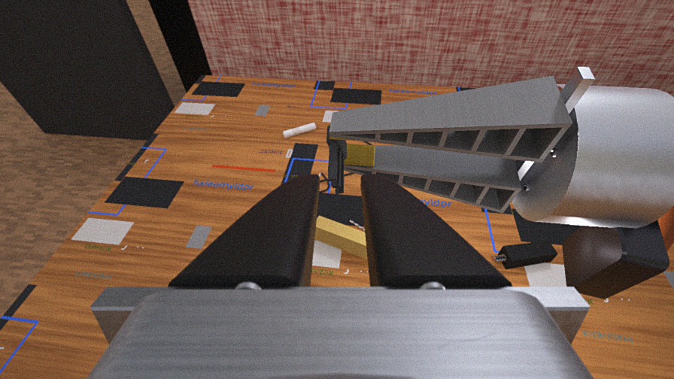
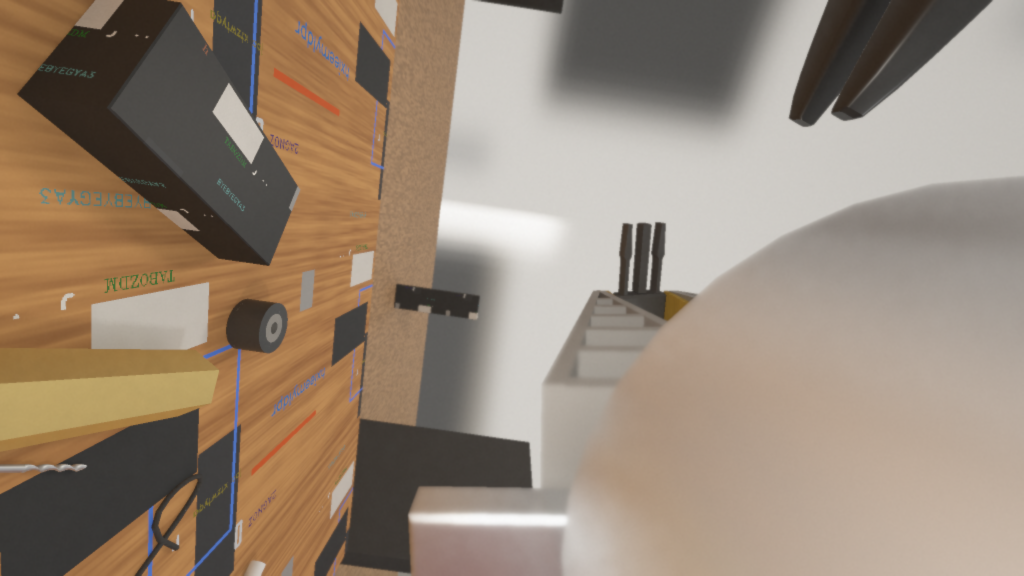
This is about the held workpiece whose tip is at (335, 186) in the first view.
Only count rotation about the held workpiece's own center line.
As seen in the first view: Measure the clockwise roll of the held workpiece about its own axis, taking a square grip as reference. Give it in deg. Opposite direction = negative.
-15.4
